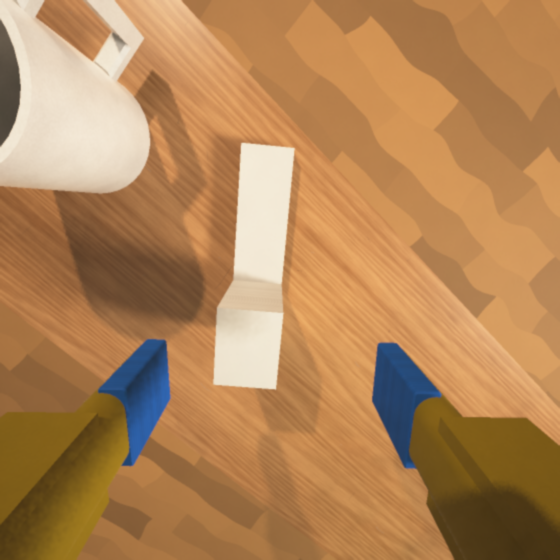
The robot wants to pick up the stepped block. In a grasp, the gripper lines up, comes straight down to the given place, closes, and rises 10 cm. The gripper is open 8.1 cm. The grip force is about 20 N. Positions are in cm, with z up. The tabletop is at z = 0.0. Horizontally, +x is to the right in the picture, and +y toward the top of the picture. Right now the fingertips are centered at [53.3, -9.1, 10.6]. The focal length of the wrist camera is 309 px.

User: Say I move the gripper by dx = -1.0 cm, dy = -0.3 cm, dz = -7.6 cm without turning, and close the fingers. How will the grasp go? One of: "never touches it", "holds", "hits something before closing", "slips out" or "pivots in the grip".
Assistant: holds

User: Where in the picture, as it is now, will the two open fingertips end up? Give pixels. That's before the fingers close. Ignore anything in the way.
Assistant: [193, 313] and [321, 315]

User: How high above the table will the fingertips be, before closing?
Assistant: 3.0 cm
